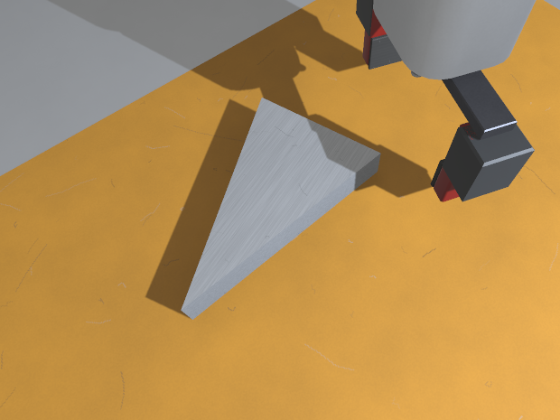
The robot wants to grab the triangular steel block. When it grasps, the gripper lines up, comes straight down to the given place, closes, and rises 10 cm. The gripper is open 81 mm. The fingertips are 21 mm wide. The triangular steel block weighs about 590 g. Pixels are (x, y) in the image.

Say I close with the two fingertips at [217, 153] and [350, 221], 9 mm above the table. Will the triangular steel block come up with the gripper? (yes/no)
yes
